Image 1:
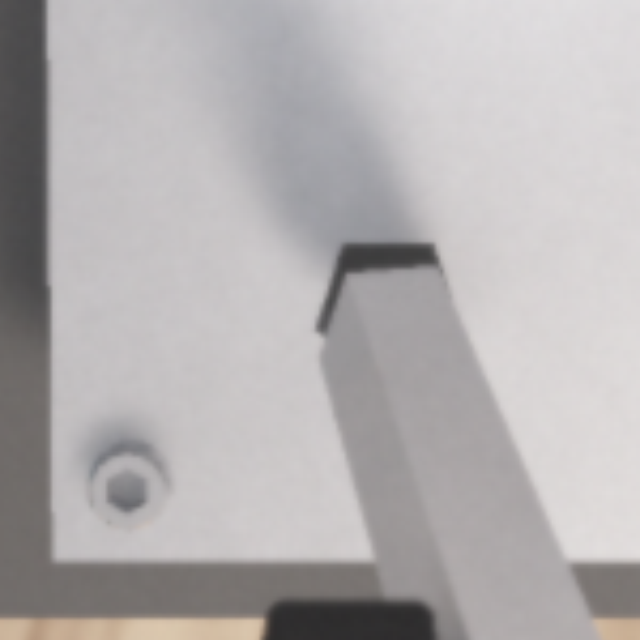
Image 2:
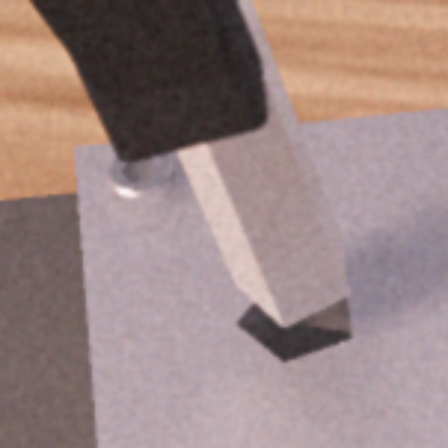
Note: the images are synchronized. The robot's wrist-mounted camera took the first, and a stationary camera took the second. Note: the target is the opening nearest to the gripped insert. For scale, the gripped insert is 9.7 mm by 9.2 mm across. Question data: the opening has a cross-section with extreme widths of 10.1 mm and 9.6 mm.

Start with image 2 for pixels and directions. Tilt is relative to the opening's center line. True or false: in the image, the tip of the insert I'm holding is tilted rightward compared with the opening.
True

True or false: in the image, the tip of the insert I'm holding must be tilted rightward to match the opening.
False

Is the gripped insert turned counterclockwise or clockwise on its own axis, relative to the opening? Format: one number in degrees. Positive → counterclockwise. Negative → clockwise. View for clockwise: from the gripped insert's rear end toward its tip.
0

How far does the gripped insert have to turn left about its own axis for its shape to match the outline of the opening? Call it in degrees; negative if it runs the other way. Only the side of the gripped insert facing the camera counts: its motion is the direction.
0

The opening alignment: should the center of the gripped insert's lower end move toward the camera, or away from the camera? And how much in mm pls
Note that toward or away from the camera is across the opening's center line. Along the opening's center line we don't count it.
Away, 1 mm

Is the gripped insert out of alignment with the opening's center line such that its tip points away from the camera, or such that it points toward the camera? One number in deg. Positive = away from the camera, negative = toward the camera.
13

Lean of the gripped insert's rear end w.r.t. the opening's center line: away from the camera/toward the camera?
Toward
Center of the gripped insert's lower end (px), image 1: (391, 327)
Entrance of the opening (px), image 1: (388, 306)
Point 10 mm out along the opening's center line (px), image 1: (376, 354)
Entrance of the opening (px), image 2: (298, 317)
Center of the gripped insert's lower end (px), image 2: (296, 275)
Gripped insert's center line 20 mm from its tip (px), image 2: (244, 146)
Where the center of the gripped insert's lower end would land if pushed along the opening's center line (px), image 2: (303, 322)
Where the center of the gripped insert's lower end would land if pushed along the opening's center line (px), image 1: (397, 301)

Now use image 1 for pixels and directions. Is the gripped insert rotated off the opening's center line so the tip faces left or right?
Left
